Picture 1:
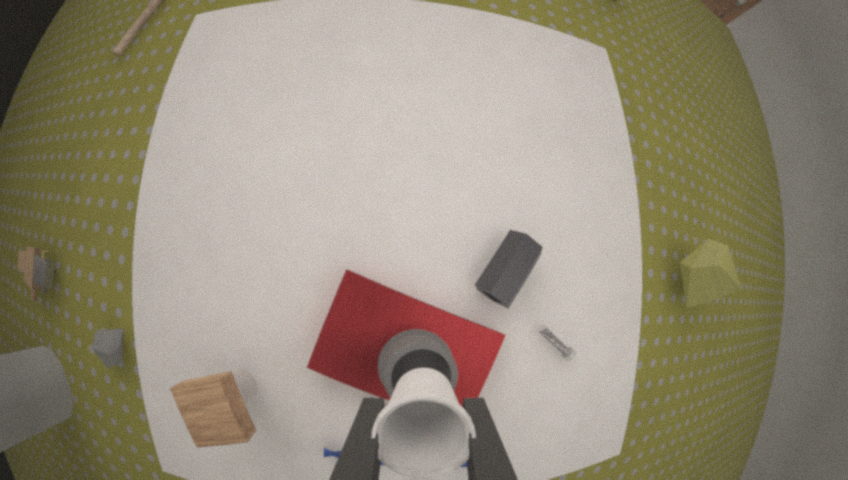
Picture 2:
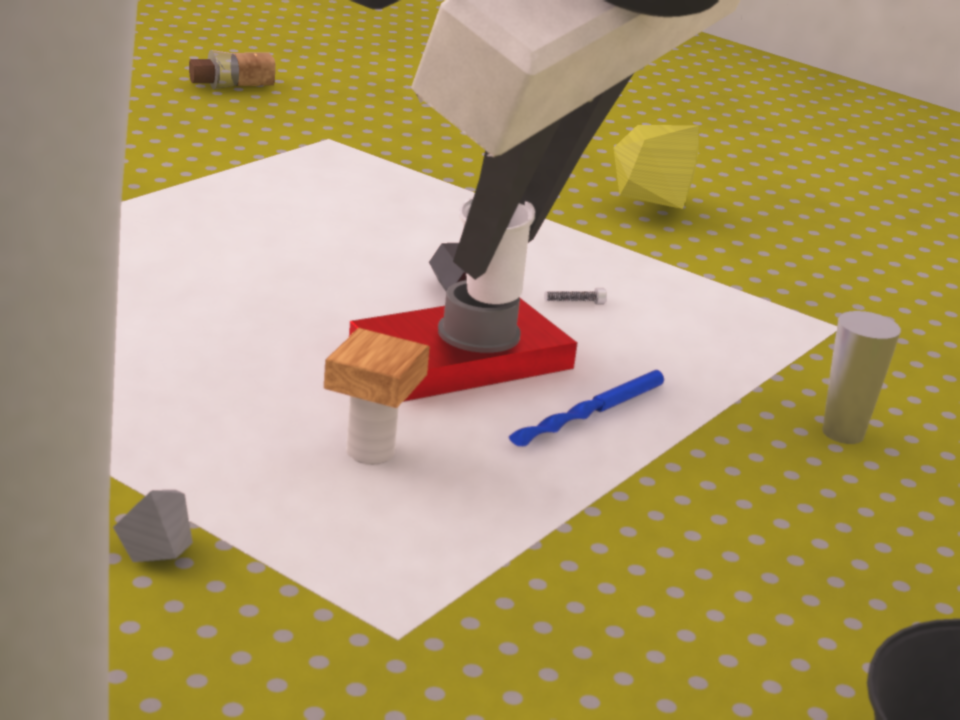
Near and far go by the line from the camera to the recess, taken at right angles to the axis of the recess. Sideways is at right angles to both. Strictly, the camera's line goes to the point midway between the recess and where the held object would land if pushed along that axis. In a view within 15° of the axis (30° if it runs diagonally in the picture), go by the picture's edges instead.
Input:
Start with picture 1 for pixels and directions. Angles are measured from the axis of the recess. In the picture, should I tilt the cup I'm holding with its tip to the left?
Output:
Yes
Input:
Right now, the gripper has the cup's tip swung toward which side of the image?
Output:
Right
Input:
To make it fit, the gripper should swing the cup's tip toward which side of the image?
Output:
Left
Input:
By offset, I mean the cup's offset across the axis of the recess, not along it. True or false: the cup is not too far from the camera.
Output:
False
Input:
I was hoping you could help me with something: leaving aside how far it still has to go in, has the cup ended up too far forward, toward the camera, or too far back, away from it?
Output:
back
